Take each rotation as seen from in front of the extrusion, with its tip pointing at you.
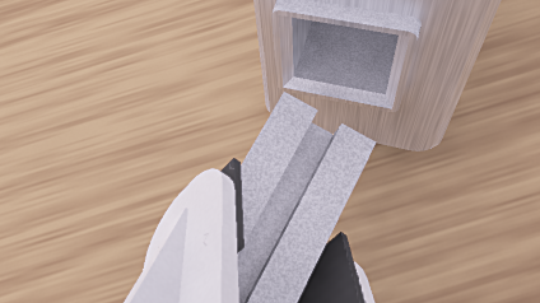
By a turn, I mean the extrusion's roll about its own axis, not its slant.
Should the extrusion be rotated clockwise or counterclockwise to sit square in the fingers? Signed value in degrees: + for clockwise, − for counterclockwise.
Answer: -24
